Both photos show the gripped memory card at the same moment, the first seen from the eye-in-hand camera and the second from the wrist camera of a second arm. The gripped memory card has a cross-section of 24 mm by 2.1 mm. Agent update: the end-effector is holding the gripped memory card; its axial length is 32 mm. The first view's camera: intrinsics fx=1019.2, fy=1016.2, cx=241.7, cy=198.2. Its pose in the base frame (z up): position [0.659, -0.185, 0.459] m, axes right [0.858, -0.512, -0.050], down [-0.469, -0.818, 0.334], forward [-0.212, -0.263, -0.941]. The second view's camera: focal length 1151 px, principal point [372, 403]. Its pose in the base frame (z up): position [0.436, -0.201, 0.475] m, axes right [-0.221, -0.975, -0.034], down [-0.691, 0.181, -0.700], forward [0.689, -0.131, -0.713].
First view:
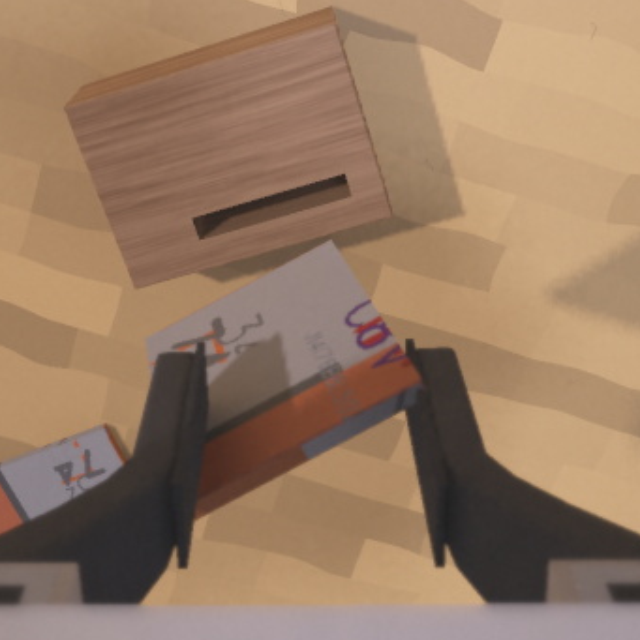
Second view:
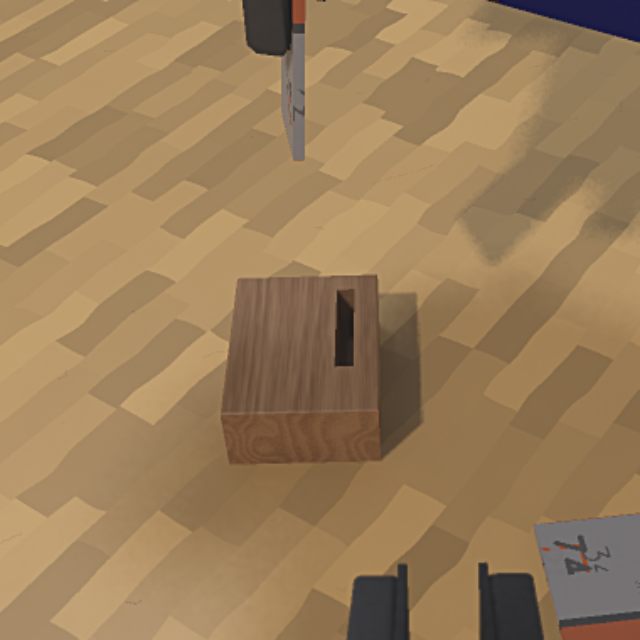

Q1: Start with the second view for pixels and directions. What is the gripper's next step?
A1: Tilt the gripped memory card's tail end 5 degrees left and 11 degrees to the near side, pivoting on its leading end. Roll it 9 degrees clockwise, as seen from its tail end. Shift the gripped memory card 8 mm right. Then guide it straight in.

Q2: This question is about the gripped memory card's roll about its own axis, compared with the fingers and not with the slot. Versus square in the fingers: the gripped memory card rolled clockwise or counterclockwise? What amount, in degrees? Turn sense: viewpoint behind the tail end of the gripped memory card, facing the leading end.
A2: counterclockwise, 24 degrees
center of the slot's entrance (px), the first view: [271, 207]
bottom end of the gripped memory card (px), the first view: [241, 295]
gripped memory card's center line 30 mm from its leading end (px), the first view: [296, 441]
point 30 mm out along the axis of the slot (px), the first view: [266, 283]
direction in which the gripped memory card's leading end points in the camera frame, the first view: [-0.16, -0.34, 0.93]
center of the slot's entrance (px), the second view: [344, 326]
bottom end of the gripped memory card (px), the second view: [292, 137]
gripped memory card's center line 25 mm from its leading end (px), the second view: [292, 5]
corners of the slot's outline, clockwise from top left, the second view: [336, 289], [354, 289], [353, 366], [334, 366]
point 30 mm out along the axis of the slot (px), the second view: [337, 218]
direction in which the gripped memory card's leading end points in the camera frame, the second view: [-0.04, 0.83, 0.56]
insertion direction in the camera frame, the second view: [0.03, 0.70, 0.71]
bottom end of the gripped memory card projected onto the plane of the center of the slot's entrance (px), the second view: [310, 327]
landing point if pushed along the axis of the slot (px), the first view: [257, 164]
